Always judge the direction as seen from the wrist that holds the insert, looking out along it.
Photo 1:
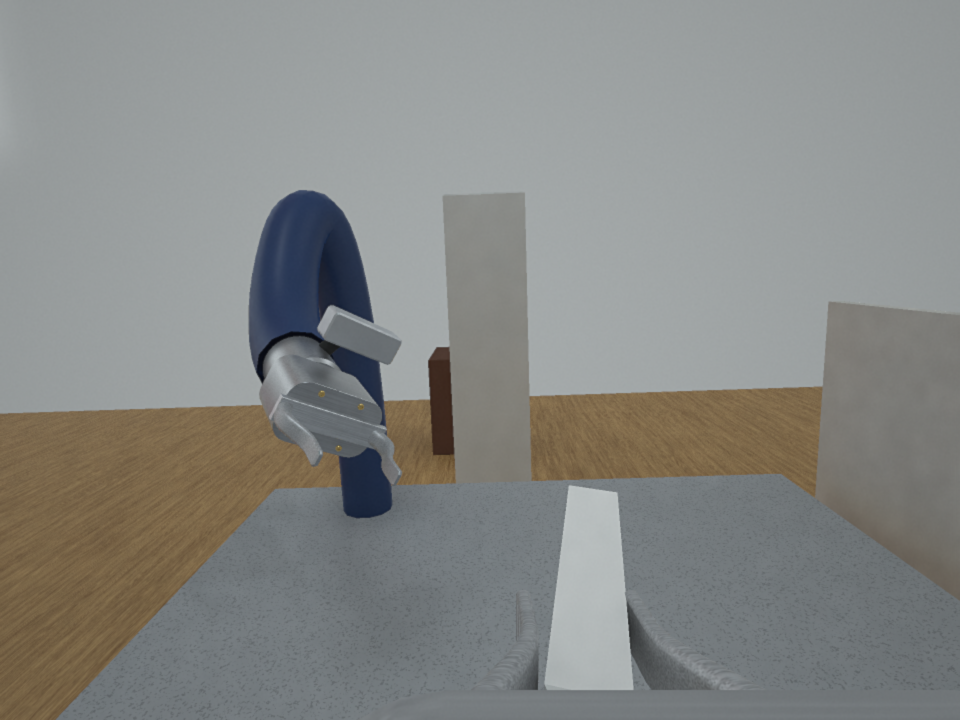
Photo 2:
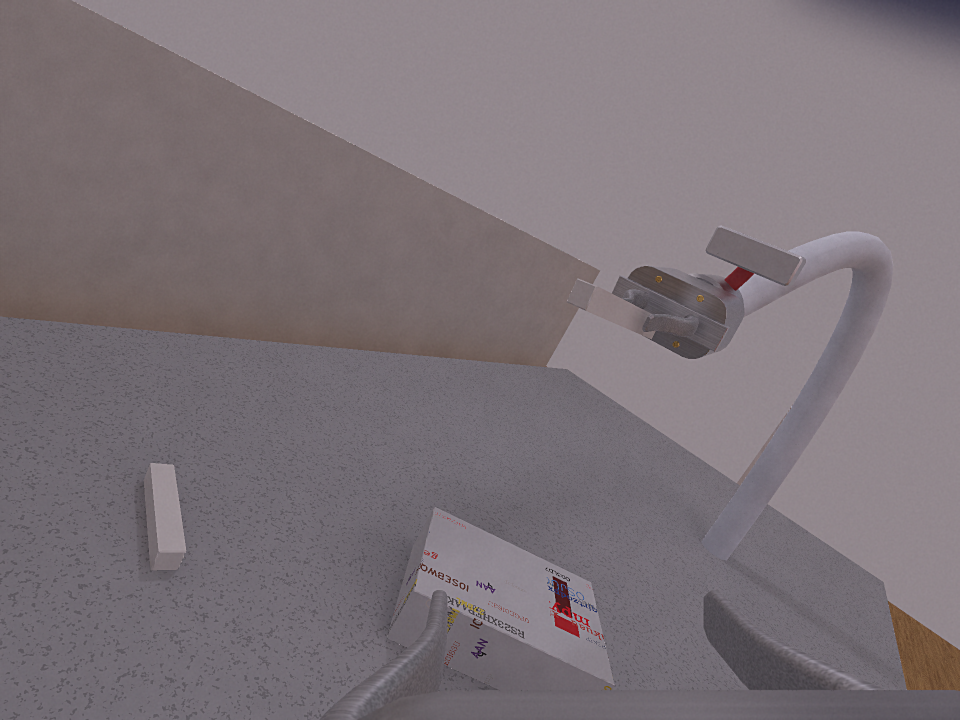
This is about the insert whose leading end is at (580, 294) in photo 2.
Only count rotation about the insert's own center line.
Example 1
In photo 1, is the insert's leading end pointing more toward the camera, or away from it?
away

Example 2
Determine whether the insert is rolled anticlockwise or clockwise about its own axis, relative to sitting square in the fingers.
clockwise

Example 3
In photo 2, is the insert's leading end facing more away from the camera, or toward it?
toward

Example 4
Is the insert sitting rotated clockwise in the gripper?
yes
